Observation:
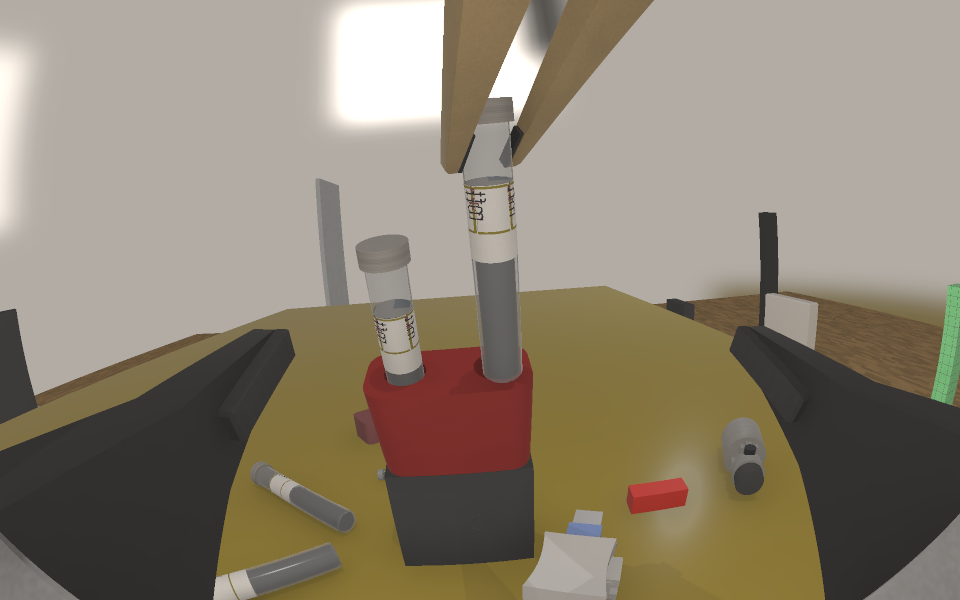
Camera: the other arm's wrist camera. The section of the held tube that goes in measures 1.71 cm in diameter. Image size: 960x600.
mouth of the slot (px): (495, 365)
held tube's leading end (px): (502, 371)
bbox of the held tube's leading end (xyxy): [485, 360, 520, 382]
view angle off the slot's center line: 53°
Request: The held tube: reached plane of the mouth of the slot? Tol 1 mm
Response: yes
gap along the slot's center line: 0.4 mm
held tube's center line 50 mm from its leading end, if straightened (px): (498, 264)
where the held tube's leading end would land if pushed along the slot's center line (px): (502, 372)
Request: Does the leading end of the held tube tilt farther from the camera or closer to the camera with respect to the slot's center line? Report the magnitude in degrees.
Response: farther, 1°
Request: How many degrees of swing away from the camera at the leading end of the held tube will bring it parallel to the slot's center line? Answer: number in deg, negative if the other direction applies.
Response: -1
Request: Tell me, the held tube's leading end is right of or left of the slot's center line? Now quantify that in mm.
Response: right, 3.2 mm
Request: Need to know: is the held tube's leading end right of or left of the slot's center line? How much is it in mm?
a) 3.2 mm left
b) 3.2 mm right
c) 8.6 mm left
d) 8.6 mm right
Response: b
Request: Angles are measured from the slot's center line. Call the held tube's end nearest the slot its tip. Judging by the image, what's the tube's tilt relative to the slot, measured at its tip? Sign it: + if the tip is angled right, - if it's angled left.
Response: 2°
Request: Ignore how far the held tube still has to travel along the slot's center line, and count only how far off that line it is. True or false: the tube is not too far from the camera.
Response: True
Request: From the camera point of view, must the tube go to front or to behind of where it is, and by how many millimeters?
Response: To behind, 5.1 mm
